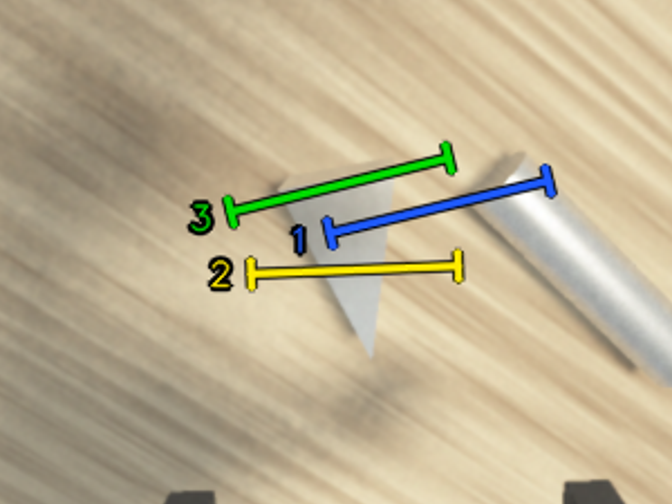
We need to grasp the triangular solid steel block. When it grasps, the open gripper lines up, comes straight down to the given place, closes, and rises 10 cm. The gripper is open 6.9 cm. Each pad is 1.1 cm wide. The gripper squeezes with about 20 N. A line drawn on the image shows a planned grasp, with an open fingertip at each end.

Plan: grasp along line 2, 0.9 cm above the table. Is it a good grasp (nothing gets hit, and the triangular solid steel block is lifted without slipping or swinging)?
Yes.
